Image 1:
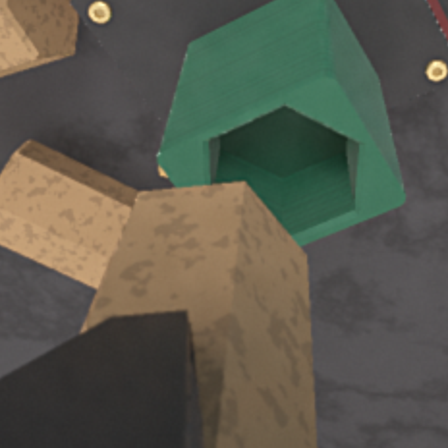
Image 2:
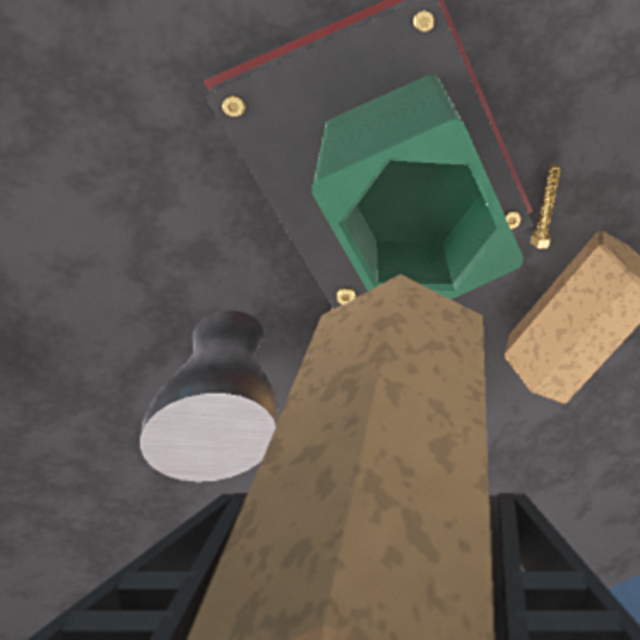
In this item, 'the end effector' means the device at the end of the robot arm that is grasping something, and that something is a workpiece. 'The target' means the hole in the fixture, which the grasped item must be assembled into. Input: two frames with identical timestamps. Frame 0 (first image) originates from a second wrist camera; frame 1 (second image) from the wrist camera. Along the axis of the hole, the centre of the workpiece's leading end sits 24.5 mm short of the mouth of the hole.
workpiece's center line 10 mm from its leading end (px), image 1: (197, 305)
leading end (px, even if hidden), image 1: (205, 260)
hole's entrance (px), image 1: (283, 179)

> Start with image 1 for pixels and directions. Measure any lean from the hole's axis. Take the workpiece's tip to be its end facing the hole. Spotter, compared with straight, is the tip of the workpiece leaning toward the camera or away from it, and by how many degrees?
Away from the camera, 9.8°

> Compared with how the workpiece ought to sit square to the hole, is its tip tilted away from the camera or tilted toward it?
Away from the camera
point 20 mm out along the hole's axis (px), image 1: (282, 259)
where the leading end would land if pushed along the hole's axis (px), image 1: (219, 160)
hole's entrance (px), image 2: (423, 227)

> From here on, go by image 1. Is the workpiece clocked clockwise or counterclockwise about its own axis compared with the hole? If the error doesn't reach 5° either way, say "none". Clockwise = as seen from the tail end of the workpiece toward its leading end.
clockwise

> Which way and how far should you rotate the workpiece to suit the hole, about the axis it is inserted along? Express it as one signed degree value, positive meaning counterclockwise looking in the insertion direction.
+22.7°
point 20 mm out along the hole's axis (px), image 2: (433, 277)

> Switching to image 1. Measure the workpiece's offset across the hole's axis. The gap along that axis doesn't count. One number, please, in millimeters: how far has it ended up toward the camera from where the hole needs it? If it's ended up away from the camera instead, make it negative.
+4 mm

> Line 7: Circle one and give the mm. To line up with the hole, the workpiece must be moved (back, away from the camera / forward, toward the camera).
Back, away from the camera, 4 mm
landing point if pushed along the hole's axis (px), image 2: (397, 277)
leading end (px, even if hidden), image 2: (404, 351)

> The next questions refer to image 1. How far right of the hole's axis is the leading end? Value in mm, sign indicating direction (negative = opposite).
-12

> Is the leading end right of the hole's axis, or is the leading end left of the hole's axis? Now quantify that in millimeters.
left, 12 mm

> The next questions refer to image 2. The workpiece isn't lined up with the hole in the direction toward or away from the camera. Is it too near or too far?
Too far

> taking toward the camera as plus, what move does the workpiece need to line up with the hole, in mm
+11 mm

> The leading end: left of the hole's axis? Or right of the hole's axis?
left

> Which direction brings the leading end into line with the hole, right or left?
right
